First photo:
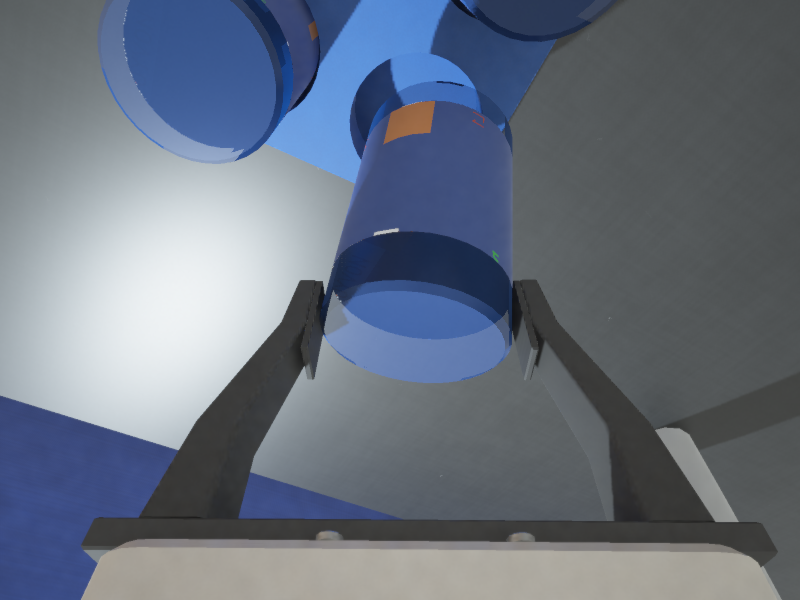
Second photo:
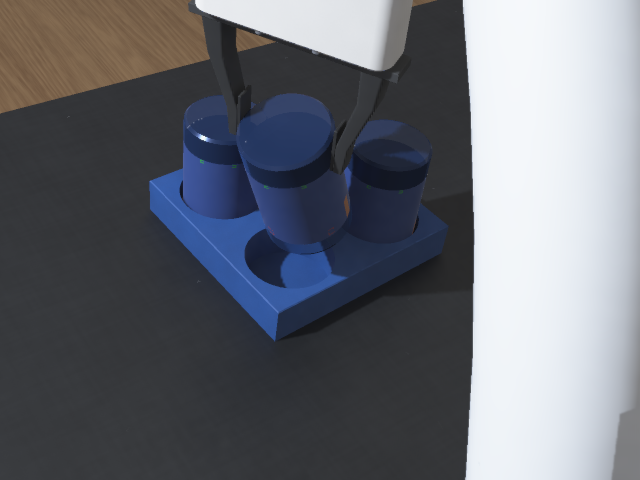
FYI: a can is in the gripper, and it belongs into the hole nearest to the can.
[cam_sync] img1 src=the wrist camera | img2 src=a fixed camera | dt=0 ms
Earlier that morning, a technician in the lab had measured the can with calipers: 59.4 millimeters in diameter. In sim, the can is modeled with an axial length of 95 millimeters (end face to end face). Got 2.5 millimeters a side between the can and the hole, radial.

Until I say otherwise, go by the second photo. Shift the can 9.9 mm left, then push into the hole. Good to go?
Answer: Not yet. Tilt the can's rear end 13° right and 15° to the far side, pivoting on its leading end. Then make that move, and slide it straight in.
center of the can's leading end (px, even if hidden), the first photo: (439, 145)
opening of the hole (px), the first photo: (416, 126)
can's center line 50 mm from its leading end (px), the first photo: (427, 234)
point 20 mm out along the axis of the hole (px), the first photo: (416, 140)
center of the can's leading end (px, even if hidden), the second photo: (309, 219)
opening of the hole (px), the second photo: (289, 255)
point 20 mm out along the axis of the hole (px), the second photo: (292, 234)
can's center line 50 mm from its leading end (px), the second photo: (297, 174)
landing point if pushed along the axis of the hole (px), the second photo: (303, 257)
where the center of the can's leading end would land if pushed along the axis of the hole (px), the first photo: (435, 120)
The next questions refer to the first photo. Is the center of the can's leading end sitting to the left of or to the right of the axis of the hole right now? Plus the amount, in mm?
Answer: right, 9.7 mm
